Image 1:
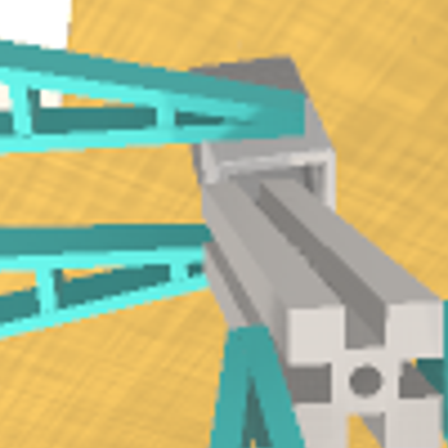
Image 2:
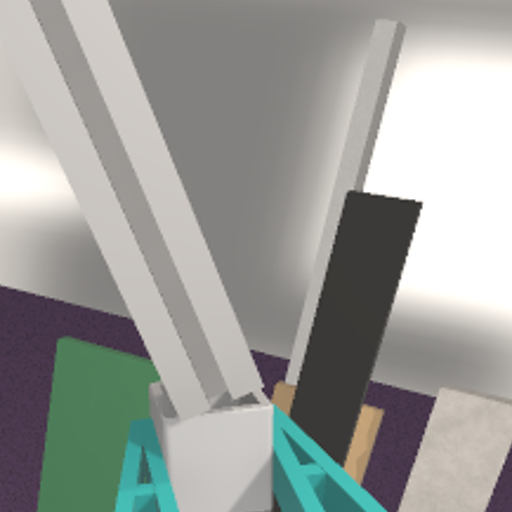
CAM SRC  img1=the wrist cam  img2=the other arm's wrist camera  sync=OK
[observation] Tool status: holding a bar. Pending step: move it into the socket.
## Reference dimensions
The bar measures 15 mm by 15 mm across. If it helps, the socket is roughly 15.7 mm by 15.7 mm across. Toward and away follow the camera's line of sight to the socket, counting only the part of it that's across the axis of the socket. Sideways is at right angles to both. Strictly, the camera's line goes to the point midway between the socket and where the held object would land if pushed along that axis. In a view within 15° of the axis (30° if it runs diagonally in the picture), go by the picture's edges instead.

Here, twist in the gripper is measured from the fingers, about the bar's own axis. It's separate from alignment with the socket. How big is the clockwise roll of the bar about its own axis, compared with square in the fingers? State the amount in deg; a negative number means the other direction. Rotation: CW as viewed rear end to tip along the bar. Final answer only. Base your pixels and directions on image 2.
4

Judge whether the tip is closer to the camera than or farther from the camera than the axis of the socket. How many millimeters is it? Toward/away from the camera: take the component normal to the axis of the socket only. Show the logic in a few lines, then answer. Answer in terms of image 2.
Image 2: tip at x=215, y=387, socket at x=207, y=393
Image 1: tip at x=248, y=226, socket at x=278, y=211
Let g be the gap along the axis, d the offset away from image 2's camera, and s the offset to the right in image 2
s ≈ 1.5 mm
In image 2 it looks 1.0 mm out along the axis: 0.93 g + 0.36 d = 1.0
In image 1 it looks -5.4 mm across the axis (right is positive): 0.89 d - 0.45 s = -5.4
Solving: g = 3.1 mm, d = -5.3 mm
Answer: closer, 5.3 mm

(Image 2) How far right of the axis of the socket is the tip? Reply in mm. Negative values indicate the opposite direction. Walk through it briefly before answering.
Tip at x=215, y=387, socket at x=207, y=393
Gap along the axis ≈ 3.1 mm
Pushed straight in, it lands at x=216, y=403
Its miss has a component of 8.4 px right
Scale that way ≈ 5.55 px/mm
Offset = 8.4 / 5.55 = 1.5 mm
Answer: 1.5

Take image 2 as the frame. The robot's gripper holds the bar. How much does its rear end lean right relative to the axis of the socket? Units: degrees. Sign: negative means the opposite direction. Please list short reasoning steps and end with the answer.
Tip at x=215, y=387
50 mm back along its center line: x=96, y=115
If it were straight, that would be at x=206, y=78
The difference has a component of 110.9 px left
At about 6.67 px/mm, that's 110.9 / 6.67 = 16.6 mm
Its rear end leans asin(16.6 / 50) = 19° that way, so its tip points right
Answer: -19

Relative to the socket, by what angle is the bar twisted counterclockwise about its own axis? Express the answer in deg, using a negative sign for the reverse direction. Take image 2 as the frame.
-4

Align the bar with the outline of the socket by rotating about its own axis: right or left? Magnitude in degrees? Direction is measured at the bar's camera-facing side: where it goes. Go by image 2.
right, 4°

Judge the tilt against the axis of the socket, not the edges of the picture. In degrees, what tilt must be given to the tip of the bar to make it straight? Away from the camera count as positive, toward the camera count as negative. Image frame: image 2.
-5°

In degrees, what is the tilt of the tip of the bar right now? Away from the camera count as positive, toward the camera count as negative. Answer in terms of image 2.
+5°
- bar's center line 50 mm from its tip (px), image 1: x=287, y=278
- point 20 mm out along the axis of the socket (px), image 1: x=299, y=270
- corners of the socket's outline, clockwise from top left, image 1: x=228, y=174, x=324, y=162, x=325, y=246, x=233, y=258
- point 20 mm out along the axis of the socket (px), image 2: x=203, y=287
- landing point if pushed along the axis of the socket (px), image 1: x=245, y=218
